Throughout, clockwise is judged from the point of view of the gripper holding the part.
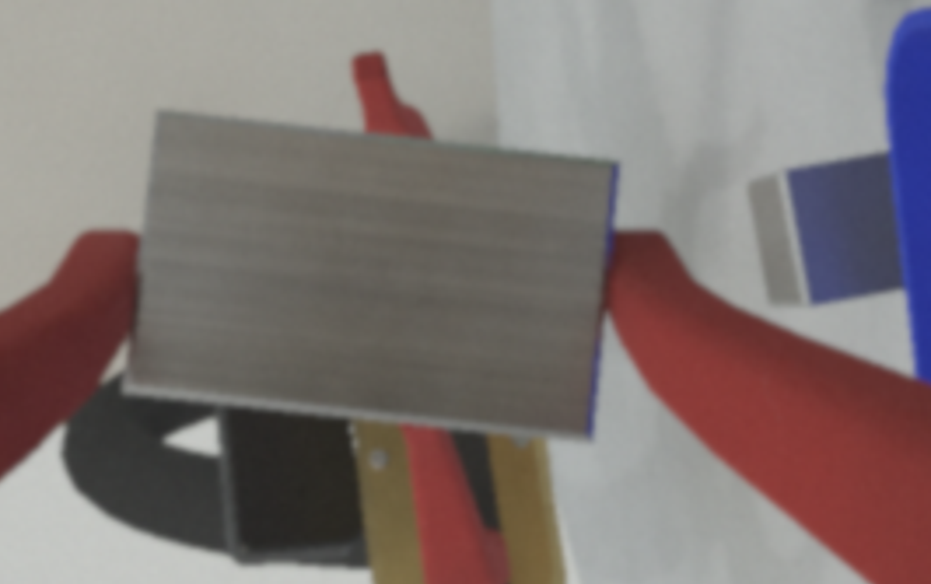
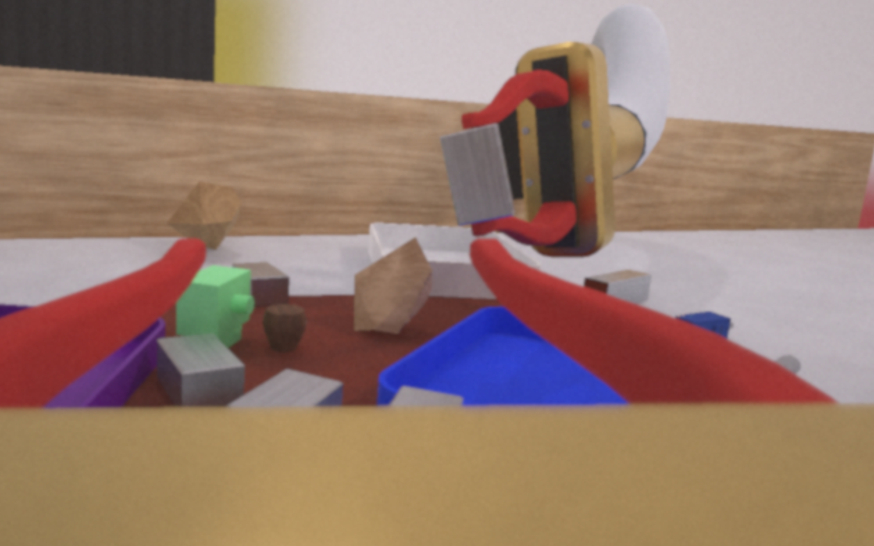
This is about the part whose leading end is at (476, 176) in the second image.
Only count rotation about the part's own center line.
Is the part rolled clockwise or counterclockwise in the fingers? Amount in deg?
6° clockwise
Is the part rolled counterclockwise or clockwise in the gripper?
Clockwise
